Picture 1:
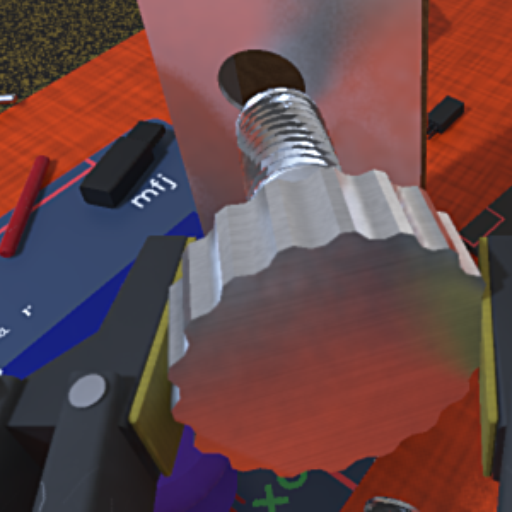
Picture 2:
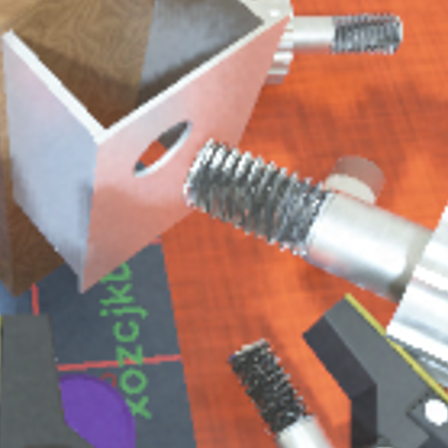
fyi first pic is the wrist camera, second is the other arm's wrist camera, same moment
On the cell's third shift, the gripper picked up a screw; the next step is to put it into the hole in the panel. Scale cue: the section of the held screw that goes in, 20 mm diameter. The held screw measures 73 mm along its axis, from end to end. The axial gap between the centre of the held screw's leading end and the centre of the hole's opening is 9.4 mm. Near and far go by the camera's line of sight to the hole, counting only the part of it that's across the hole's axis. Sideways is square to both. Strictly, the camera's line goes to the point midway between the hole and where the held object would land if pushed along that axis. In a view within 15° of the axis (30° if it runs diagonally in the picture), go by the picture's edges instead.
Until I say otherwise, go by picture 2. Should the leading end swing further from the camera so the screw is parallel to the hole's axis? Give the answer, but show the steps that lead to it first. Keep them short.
If it were straight, the screw would be seen about 75° from end-on
It's seen about 74° from end-on
Its tail end leans 75 - 74 = 1° nearer to the camera, so its leading end points further from the camera
Answer: No
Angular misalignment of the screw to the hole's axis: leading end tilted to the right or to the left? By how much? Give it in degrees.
Left, 21°
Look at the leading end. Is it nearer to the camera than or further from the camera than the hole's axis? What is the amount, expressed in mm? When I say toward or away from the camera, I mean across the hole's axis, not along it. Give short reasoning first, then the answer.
Picture 2: leading end at x=199, y=171, hole at x=162, y=149
Picture 1: leading end at x=279, y=124, hole at x=261, y=84
Let g be the gap along the axis, d the offset away from picture 2's camera, and s the offset to the right in picture 2
s ≈ 2.9 mm
In picture 2 it looks 10.7 mm out along the axis: 0.95 g + 0.3 d = 10.7
In picture 1 it looks 6.4 mm across the axis (right is positive): 0.73 d + 0.69 s = 6.4
Solving: g = 9.4 mm, d = 6.0 mm
Answer: Further, 6.0 mm
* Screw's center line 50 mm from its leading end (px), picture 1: x=316, y=263
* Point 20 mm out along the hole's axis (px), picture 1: x=244, y=142
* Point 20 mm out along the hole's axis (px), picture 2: x=215, y=204
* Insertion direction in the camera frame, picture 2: [-0.61, -0.70, 0.39]
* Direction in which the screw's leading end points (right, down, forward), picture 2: [-0.81, -0.39, 0.43]
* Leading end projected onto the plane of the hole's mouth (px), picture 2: x=175, y=146
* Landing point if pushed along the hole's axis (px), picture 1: x=286, y=98
